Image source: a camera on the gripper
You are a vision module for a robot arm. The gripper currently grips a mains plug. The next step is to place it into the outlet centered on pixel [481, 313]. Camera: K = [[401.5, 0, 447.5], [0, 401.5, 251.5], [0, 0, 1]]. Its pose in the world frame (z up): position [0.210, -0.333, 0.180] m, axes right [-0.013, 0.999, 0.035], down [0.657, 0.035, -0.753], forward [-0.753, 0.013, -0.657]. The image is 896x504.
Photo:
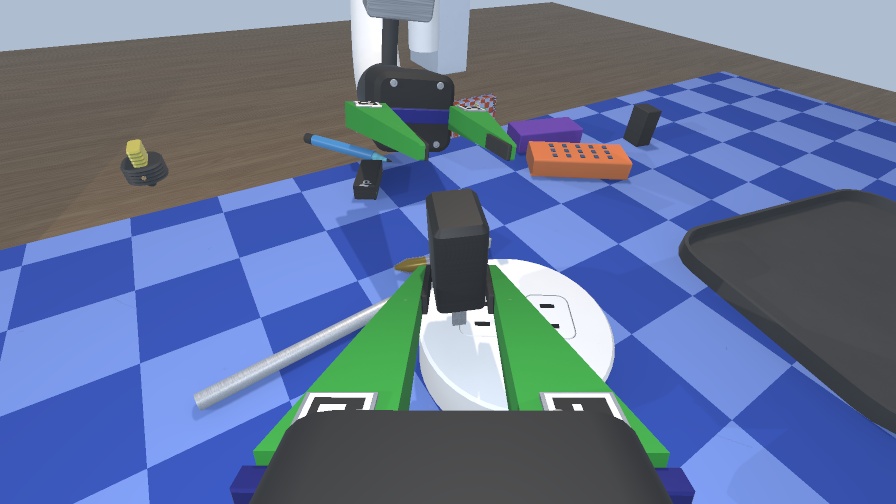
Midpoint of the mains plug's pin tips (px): (456, 313)
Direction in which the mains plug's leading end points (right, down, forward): [0.02, 0.75, 0.66]
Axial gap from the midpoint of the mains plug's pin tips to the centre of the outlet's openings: 5.9 mm
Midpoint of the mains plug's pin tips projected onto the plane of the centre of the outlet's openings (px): (456, 321)

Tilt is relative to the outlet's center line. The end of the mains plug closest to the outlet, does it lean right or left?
It leans right.

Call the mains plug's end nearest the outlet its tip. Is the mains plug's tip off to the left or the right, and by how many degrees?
The right, 3°

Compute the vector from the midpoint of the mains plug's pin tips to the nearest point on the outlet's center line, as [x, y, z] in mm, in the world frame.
[-5.7, 12.5, 0.0]

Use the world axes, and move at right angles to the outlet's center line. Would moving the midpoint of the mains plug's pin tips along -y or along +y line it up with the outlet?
+y

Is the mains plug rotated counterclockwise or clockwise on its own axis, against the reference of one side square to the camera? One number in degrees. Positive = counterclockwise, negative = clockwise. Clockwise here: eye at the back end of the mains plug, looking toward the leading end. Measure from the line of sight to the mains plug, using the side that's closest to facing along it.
+9

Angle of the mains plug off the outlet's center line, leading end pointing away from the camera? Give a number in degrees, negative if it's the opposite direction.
0

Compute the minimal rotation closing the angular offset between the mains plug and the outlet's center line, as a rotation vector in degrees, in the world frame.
[-3, 0, 0]

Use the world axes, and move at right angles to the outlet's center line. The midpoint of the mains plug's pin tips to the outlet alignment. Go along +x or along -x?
-x

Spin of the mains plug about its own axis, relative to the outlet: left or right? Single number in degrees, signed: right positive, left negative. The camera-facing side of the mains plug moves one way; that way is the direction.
+9

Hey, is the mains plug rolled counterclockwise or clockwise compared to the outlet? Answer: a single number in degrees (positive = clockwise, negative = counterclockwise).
-9

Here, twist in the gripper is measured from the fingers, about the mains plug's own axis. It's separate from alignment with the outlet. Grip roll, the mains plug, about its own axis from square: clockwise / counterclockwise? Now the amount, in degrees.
9 deg counterclockwise

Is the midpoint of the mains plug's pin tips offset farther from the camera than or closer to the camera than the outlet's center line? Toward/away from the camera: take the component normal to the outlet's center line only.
Closer

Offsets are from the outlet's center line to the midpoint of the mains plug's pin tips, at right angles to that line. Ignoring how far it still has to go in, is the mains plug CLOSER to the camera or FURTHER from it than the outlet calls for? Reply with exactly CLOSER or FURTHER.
CLOSER

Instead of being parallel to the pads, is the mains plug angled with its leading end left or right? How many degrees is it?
0 deg
